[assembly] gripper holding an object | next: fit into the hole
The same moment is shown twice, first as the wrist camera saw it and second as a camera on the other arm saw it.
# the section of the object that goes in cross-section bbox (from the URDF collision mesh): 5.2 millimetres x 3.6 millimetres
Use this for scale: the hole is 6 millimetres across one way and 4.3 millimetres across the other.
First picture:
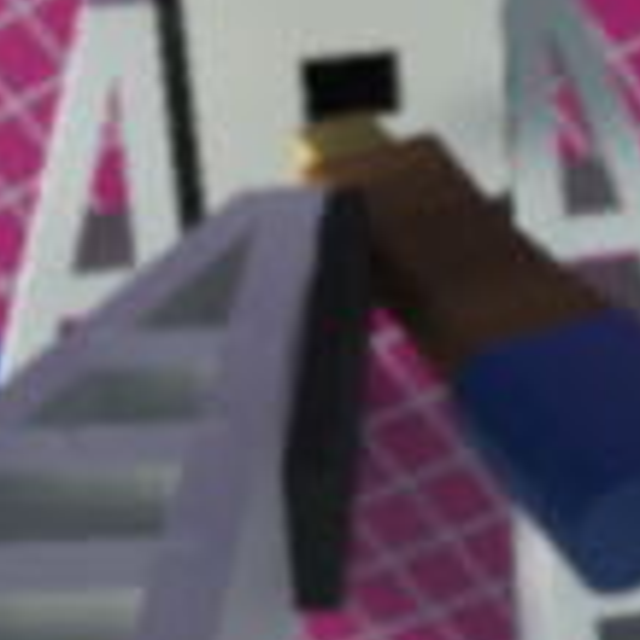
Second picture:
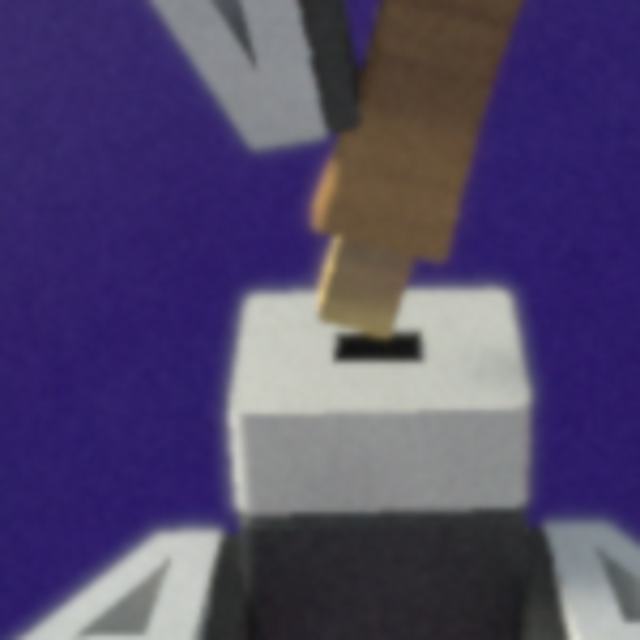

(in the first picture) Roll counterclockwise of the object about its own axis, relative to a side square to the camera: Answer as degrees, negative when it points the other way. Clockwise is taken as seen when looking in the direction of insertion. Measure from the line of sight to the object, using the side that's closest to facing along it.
-34

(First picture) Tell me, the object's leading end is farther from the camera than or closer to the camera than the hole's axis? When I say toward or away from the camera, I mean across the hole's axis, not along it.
farther

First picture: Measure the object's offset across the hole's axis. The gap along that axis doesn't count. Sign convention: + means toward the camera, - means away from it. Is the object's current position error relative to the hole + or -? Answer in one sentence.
The error is -.
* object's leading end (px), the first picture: x=331, y=144
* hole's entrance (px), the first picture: x=351, y=86
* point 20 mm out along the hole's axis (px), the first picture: x=385, y=232
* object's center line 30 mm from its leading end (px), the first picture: x=546, y=369
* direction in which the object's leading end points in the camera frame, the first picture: [-0.44, -0.33, 0.83]
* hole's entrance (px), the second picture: x=378, y=347
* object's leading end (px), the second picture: x=353, y=318
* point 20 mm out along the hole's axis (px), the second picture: x=372, y=75
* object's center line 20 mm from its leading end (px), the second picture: x=435, y=45
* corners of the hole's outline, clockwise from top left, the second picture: x=337, y=334, x=419, y=332, x=421, y=360, x=336, y=362
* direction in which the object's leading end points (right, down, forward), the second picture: [-0.27, 0.85, 0.46]
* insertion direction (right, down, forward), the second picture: [0.01, 0.88, 0.48]
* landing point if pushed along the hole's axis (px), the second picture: x=354, y=362
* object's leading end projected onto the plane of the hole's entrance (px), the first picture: x=327, y=121
